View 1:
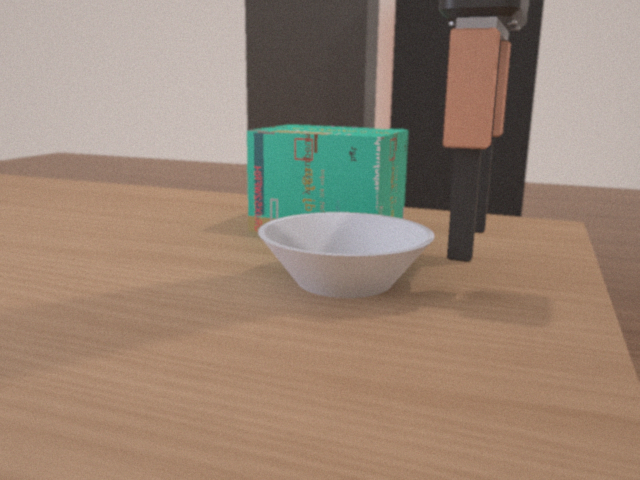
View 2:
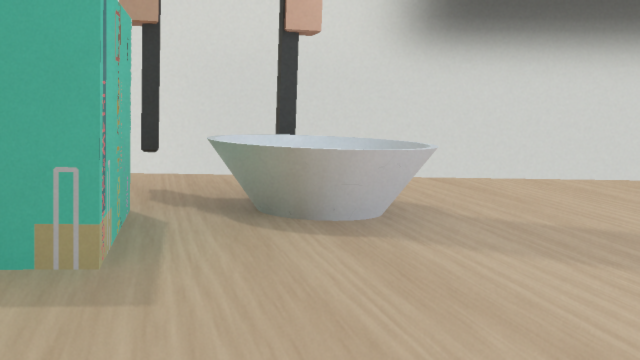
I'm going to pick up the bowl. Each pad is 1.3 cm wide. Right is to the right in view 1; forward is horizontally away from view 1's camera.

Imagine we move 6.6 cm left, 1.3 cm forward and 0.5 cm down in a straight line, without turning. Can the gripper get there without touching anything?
No
